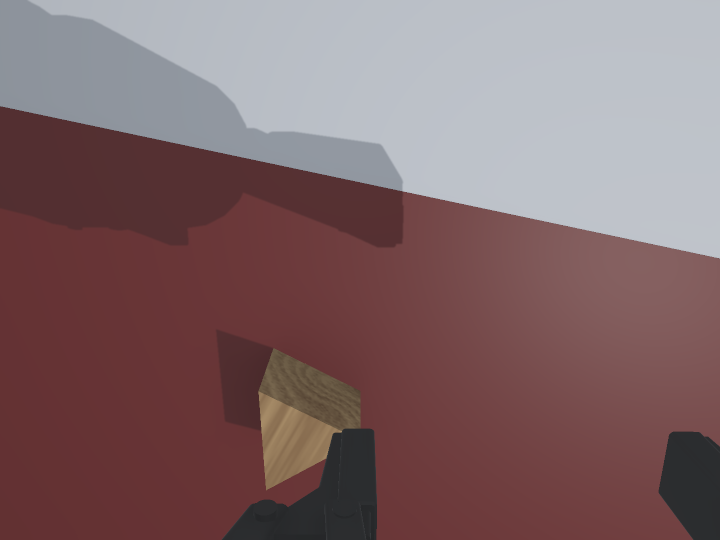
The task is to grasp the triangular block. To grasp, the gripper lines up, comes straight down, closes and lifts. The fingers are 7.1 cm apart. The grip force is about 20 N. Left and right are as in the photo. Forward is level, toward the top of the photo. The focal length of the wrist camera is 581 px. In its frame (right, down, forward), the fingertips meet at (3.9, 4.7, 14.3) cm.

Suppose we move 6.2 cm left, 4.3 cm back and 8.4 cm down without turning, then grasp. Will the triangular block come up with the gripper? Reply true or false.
true
